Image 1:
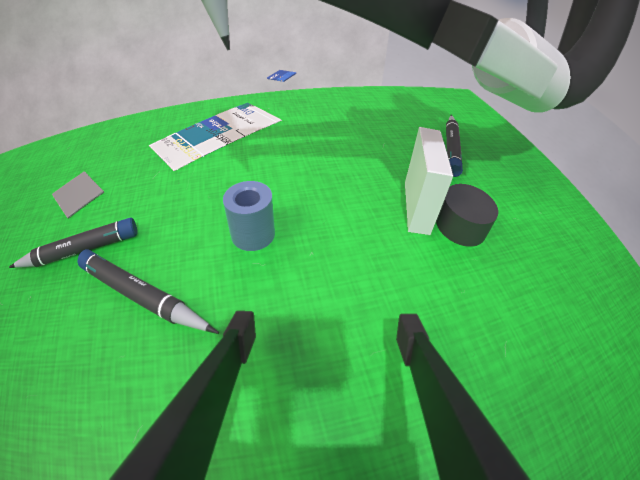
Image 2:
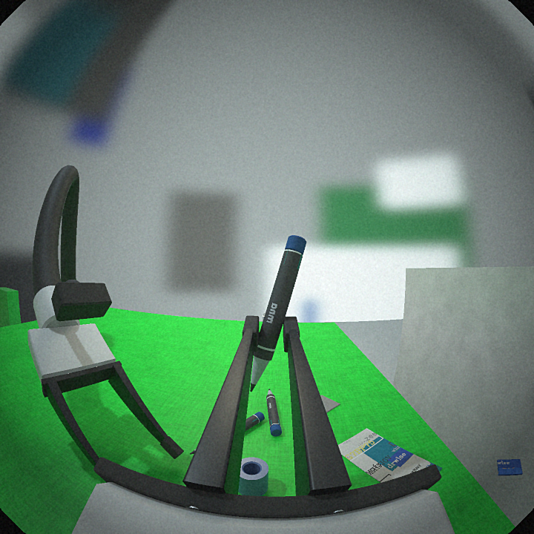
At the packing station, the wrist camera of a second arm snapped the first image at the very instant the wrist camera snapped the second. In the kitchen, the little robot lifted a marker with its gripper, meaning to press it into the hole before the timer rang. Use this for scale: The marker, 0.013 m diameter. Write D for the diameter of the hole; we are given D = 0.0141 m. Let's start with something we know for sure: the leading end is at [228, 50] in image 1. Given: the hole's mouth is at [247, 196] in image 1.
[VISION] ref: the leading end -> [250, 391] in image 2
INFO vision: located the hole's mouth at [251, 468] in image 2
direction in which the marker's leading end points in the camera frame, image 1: [0.20, 0.79, 0.58]
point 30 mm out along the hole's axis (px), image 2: [251, 445]
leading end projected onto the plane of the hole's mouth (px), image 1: [245, 196]
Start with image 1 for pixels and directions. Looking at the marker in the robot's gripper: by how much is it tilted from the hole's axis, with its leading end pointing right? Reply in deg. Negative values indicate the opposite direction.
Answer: +10
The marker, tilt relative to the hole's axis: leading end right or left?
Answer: right
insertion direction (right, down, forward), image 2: [-0.01, 1.00, -0.01]
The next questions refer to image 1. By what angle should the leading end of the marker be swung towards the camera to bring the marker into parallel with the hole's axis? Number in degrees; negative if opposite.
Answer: -16
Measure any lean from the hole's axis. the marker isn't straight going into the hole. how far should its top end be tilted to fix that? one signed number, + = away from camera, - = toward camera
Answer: -16°
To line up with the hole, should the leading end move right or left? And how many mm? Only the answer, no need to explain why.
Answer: right, 0.9 mm
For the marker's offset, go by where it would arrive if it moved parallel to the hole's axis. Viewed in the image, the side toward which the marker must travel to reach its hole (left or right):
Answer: Right
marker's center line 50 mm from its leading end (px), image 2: [273, 321]
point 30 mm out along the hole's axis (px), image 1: [241, 151]
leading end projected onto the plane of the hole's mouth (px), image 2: [252, 467]
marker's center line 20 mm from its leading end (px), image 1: [216, 6]
